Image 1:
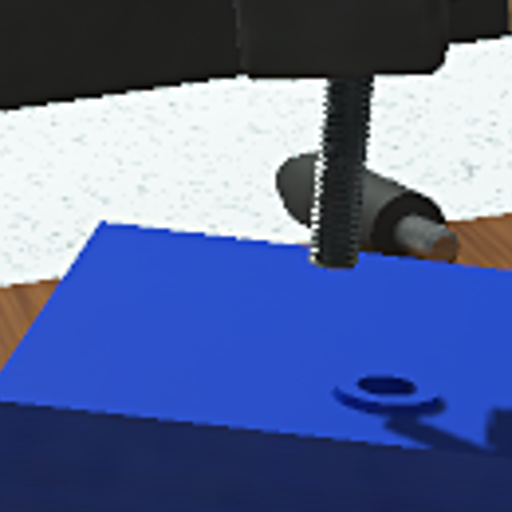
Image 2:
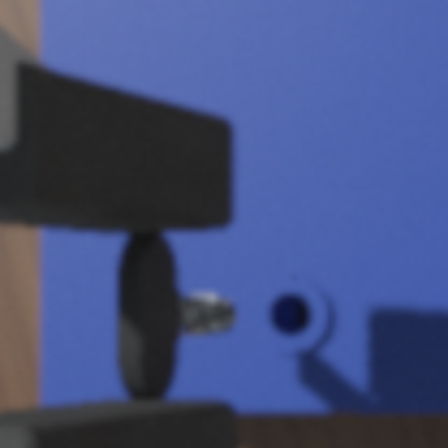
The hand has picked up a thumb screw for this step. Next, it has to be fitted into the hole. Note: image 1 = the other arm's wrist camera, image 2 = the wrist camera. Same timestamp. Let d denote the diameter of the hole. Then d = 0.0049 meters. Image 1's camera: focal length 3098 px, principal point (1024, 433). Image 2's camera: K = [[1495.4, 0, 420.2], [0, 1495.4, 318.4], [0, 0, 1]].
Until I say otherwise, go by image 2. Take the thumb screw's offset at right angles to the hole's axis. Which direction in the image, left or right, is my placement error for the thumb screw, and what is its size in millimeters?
Left, 5.1 mm
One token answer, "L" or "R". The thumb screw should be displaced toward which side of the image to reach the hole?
R
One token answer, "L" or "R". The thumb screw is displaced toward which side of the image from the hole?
L
